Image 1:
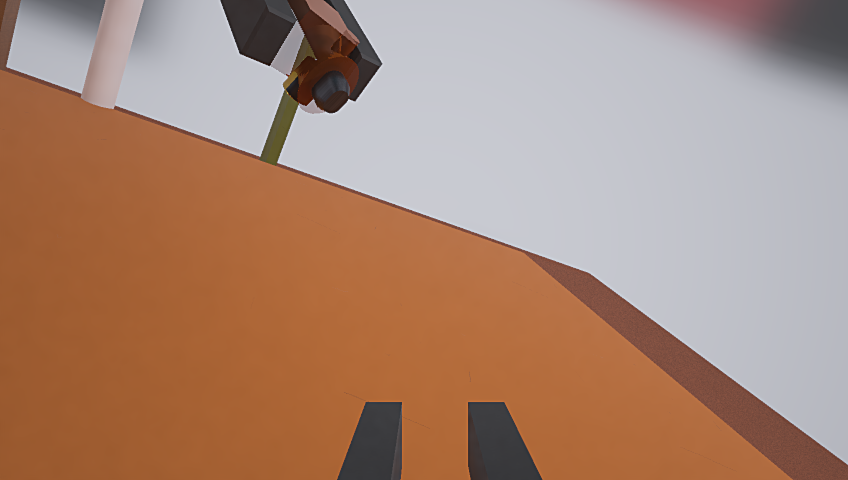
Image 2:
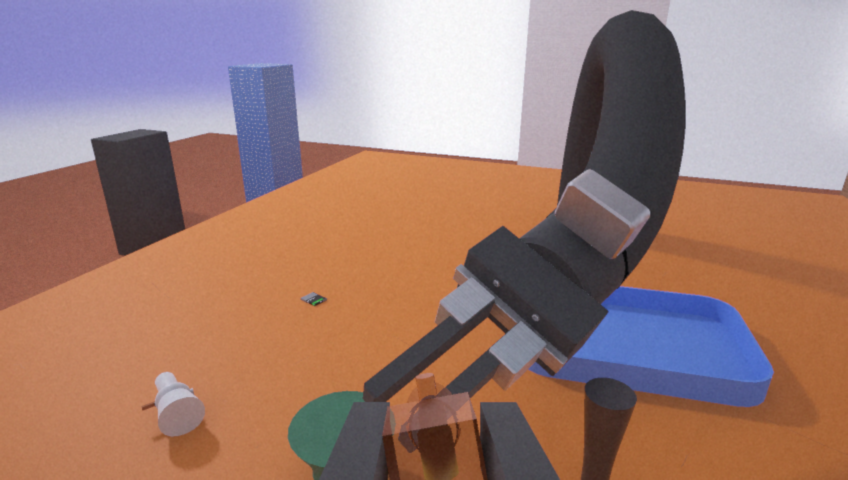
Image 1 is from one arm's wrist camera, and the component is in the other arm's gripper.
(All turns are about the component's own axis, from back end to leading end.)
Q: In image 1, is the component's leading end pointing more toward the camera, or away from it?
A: Toward

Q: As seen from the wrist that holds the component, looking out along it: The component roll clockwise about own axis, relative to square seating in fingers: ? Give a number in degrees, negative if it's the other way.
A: -10

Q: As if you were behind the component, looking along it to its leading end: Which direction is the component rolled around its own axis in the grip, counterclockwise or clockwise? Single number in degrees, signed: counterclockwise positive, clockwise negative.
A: +10

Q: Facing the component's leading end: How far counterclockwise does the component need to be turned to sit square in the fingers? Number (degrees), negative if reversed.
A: +10
